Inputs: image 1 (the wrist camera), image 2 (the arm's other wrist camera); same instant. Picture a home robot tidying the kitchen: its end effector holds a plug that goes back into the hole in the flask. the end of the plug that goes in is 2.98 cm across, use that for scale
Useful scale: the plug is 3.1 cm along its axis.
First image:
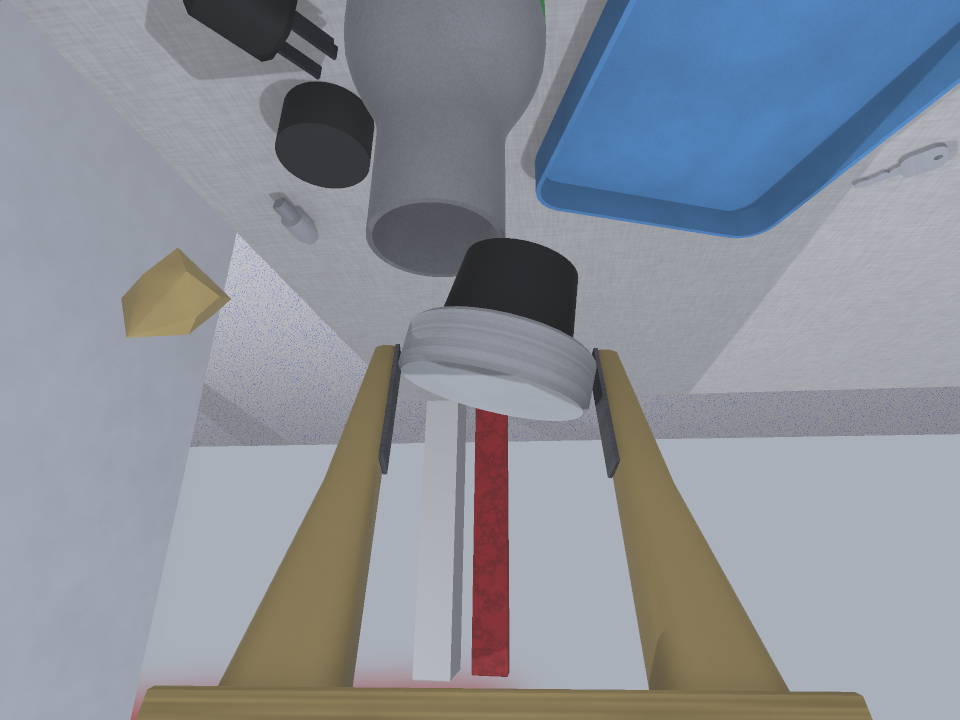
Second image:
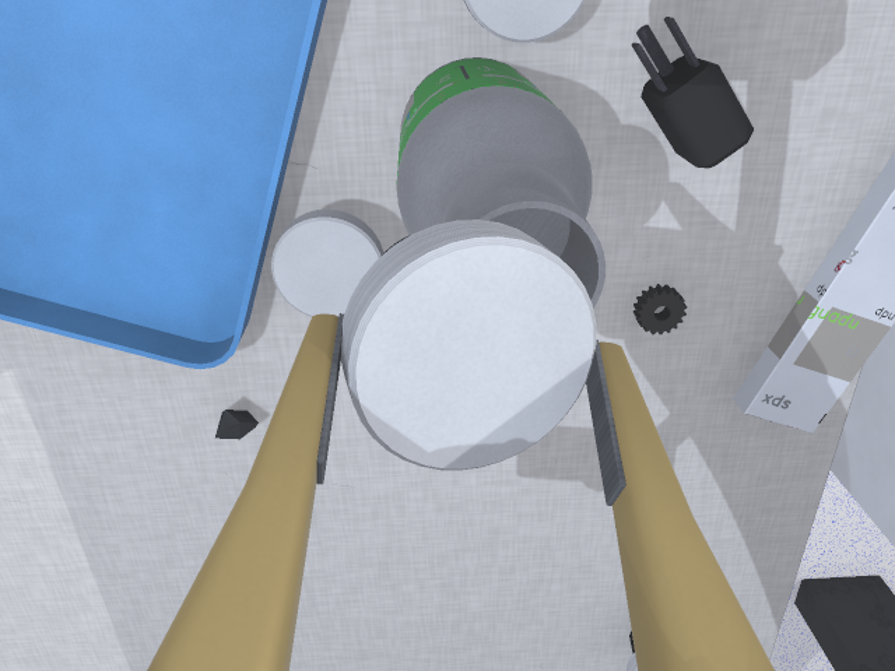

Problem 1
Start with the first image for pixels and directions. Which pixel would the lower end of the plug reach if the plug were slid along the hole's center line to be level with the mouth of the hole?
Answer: (520,238)
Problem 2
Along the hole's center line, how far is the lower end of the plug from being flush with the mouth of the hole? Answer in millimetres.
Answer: 8.3 mm
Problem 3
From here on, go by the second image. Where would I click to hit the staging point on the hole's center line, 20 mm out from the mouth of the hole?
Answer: (542,322)
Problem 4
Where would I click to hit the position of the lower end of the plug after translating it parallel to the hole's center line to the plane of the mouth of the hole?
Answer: (430,278)
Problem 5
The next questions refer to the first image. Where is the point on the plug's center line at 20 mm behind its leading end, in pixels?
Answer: (501,348)
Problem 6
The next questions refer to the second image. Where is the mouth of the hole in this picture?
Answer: (526,278)
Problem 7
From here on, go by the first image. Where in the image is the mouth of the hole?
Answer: (436,242)
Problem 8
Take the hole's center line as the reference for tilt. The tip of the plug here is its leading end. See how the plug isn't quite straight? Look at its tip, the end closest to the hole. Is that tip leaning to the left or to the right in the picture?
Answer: Right
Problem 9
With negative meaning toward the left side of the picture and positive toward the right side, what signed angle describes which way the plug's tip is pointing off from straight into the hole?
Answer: +13°
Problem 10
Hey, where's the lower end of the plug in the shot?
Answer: (521,269)
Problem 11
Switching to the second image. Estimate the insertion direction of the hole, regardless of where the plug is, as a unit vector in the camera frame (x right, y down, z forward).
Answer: [-0.05, -0.48, 0.88]
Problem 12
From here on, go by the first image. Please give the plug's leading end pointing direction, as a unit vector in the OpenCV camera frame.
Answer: [0.24, -0.93, 0.29]
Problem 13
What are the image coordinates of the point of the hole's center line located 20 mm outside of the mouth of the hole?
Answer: (432,317)
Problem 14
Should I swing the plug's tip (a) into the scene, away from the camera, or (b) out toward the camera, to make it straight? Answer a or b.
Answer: a
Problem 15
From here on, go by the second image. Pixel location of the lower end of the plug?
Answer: (431,295)
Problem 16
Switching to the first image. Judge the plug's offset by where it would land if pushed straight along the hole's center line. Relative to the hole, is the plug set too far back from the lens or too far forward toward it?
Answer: Too far forward toward the lens, 2.1 mm.
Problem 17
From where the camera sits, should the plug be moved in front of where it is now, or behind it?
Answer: behind
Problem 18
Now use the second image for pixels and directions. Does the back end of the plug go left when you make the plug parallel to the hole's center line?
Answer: Yes
